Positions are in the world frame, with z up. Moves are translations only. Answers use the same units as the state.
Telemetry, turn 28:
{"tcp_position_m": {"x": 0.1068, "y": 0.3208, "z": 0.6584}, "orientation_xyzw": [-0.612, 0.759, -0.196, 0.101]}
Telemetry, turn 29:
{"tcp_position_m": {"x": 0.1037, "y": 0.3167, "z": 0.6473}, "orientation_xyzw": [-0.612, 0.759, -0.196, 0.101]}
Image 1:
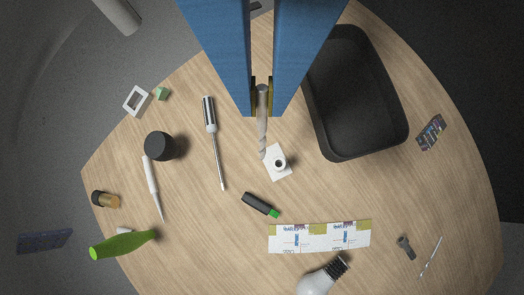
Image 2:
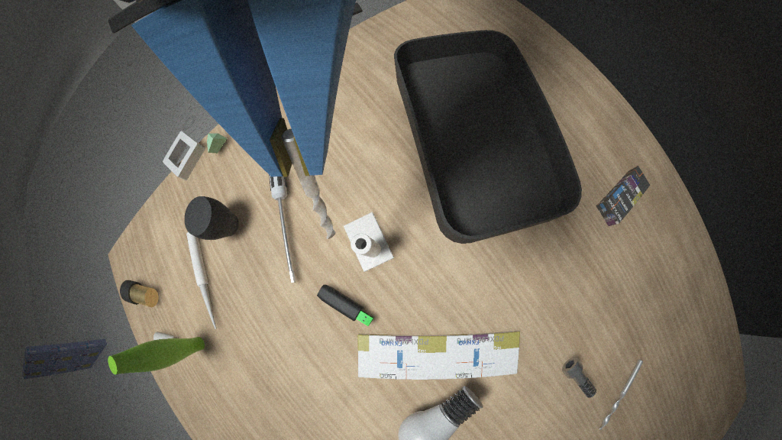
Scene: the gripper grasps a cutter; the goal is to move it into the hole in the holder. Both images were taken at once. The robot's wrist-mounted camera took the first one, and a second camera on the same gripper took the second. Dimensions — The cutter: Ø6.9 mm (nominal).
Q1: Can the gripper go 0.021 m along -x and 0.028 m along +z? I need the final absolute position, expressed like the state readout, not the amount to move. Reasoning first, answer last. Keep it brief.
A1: Now at {"x": 0.1037, "y": 0.3167, "z": 0.6473}
Move by {"x": -0.0210, "y": 0.0000, "z": 0.0280}
x: 0.1037 - 0.0210 = 0.0827
y: 0.3167 + 0.0000 = 0.3167
z: 0.6473 + 0.0280 = 0.6753
Final answer: {"x": 0.0827, "y": 0.3167, "z": 0.6753}
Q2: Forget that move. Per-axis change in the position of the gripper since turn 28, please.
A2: {"x": -0.0031, "y": -0.0041, "z": -0.0111}
